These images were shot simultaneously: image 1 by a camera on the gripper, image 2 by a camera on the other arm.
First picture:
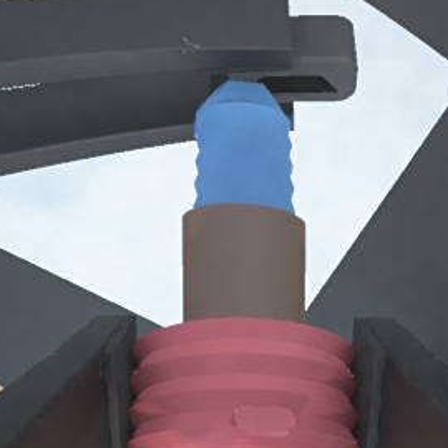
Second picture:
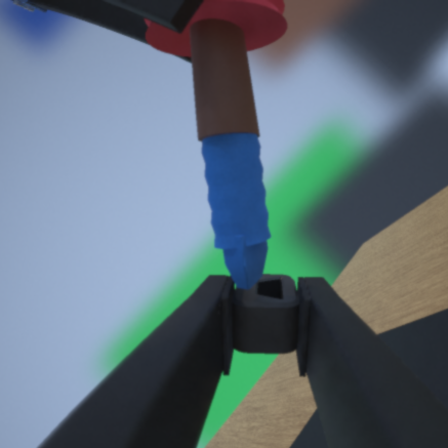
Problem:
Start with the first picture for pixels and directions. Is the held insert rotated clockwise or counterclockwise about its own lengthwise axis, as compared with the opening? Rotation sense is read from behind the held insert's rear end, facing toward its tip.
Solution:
Clockwise
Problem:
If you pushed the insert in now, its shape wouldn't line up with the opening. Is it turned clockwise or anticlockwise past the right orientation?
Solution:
It's turned clockwise past it.
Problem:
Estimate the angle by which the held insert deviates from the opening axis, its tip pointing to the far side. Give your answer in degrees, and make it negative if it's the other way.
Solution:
+8
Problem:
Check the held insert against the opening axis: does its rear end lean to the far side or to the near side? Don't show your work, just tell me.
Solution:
Near side
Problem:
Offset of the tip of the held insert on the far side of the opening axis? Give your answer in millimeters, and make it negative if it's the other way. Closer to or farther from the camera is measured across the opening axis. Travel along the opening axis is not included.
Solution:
-5.8
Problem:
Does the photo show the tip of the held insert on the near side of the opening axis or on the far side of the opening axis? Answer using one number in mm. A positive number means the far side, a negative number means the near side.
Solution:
-5.8
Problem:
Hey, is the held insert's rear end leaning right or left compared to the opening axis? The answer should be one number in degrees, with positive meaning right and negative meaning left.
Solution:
+1
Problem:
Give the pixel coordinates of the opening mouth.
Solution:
(291, 86)
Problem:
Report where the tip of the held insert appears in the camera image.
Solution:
(244, 88)
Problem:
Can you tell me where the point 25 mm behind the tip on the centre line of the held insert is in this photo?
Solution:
(244, 163)
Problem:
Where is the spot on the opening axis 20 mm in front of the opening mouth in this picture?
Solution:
(294, 148)
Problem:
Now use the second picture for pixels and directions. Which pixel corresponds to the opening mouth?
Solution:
(270, 286)
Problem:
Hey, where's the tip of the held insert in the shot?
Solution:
(248, 282)
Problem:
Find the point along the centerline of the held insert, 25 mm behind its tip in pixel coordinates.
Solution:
(237, 197)
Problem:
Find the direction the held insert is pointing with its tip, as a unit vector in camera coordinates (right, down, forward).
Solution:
[0.11, 0.94, 0.32]
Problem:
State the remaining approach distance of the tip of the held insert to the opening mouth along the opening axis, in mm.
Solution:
4.8 mm
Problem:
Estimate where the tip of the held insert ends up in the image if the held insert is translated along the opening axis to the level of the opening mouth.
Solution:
(248, 298)
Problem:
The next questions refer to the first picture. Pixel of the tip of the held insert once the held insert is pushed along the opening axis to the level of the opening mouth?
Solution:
(244, 73)
